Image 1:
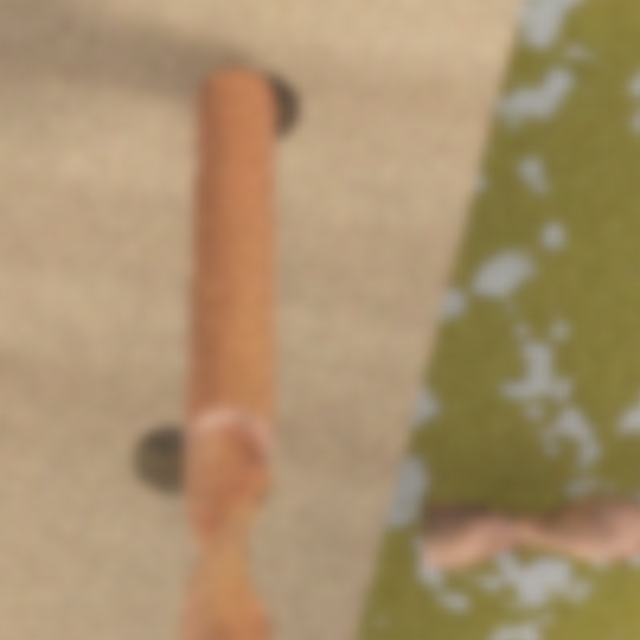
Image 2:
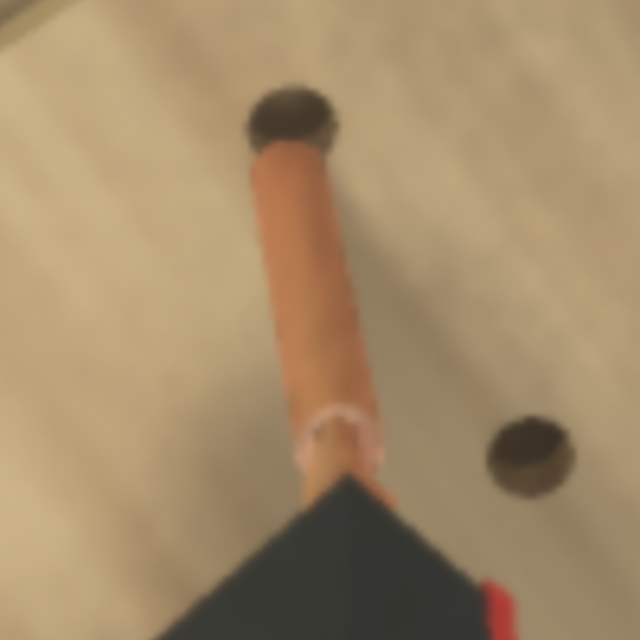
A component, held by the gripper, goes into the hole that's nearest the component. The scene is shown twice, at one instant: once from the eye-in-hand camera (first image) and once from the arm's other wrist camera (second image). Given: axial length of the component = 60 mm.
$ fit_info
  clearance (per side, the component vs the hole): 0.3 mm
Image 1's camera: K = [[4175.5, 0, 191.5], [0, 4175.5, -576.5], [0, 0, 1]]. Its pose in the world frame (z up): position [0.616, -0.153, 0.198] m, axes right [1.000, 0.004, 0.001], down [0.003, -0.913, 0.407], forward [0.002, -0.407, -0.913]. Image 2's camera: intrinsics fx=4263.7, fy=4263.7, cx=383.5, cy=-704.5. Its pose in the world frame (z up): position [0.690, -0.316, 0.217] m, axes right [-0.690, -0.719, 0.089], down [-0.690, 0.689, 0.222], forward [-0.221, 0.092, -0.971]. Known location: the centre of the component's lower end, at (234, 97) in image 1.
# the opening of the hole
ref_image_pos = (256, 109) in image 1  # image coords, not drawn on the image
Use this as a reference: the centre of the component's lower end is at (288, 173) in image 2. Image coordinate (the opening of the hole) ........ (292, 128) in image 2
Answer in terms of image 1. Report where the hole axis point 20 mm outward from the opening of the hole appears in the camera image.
(263, 362)
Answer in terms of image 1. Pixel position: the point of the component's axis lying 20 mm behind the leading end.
(231, 352)
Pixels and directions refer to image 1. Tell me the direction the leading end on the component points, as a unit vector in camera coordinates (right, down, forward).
[0.02, -0.41, 0.91]
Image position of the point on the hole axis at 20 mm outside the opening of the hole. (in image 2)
(324, 318)
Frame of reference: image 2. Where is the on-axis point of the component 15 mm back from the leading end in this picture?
(315, 319)
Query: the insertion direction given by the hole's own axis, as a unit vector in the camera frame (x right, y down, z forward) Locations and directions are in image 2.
[-0.09, -0.22, 0.97]
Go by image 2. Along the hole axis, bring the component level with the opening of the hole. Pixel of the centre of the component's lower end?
(286, 162)
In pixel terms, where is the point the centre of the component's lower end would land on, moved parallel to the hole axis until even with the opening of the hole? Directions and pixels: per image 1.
(234, 84)
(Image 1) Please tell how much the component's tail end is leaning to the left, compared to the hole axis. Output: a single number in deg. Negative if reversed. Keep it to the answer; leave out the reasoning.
1.1
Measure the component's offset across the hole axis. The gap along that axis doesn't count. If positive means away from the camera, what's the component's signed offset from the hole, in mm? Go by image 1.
-1.5 mm
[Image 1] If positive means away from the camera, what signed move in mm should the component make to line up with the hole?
+1.5 mm
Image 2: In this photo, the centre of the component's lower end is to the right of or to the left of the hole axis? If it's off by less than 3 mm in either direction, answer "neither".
neither
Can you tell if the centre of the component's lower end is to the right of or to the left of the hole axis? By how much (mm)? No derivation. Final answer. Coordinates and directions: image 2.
Left, 0.5 mm
